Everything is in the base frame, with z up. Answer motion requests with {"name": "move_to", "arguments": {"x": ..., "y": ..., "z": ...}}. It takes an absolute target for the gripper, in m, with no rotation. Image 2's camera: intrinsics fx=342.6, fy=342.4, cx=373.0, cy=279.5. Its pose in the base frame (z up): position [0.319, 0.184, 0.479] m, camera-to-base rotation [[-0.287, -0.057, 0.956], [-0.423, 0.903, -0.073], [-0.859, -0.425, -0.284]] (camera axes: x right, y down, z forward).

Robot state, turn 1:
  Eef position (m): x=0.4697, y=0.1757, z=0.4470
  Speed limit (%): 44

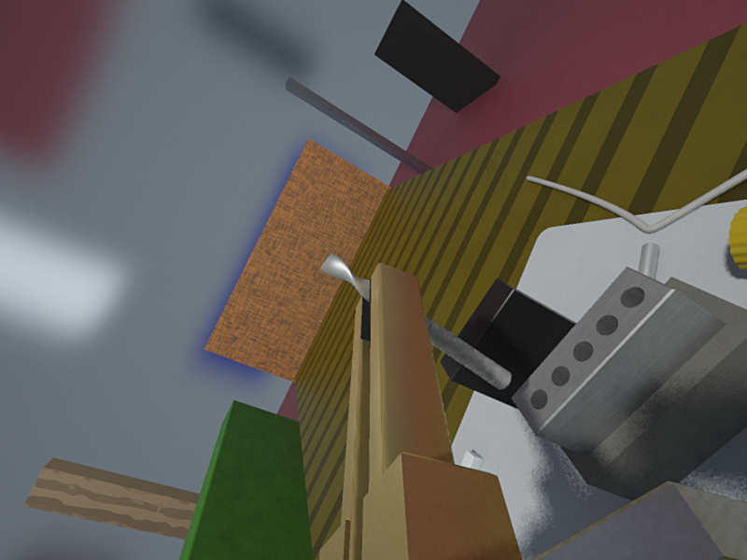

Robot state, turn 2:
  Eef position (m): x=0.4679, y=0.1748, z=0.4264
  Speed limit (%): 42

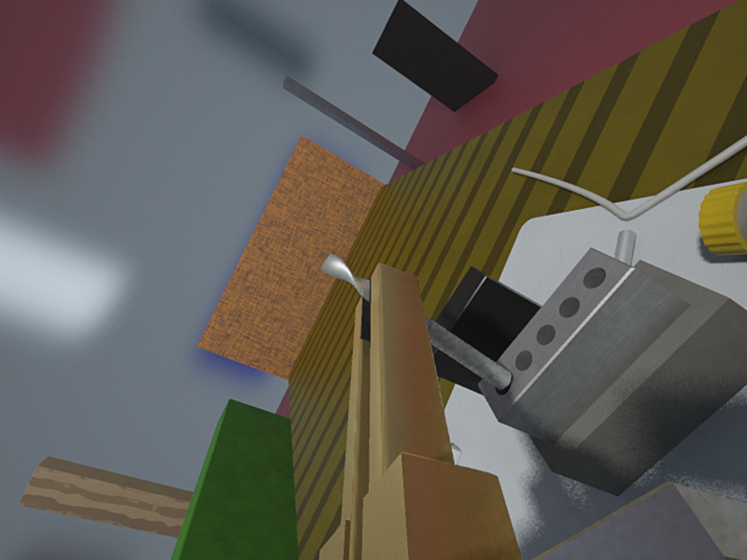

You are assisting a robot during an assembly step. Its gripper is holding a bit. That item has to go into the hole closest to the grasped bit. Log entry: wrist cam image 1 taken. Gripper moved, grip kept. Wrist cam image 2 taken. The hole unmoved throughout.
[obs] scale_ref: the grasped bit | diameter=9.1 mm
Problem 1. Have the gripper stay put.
{"name": "move_to", "arguments": {"x": 0.4679, "y": 0.1748, "z": 0.4264}}

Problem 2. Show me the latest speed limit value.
42%

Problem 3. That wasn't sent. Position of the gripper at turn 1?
x=0.4697, y=0.1757, z=0.4470

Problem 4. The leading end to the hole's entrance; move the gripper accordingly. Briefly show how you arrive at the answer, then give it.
Now at x=0.4679, y=0.1748, z=0.4264
Move by x=0.0022, y=0.0020, z=-0.0012
x: 0.4679 + 0.0022 = 0.4701
y: 0.1748 + 0.0020 = 0.1768
z: 0.4264 - 0.0012 = 0.4252
=> {"name": "move_to", "arguments": {"x": 0.4701, "y": 0.1768, "z": 0.4252}}
